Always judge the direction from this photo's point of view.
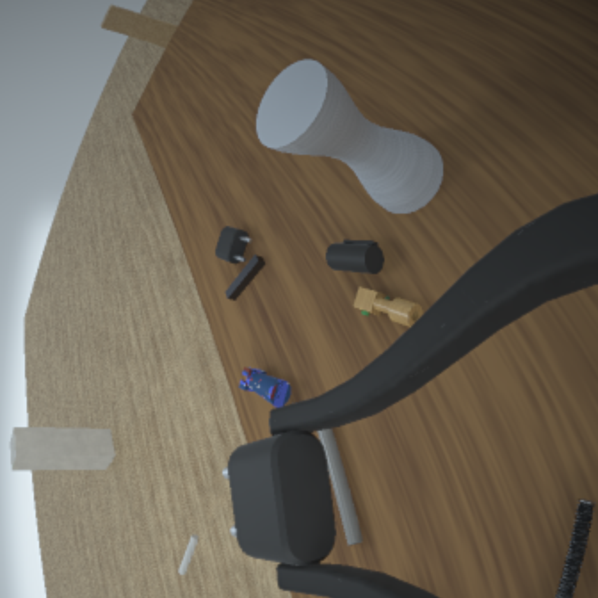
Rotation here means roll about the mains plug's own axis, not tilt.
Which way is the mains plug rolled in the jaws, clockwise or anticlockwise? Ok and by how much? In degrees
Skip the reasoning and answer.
anticlockwise, 5.4 degrees
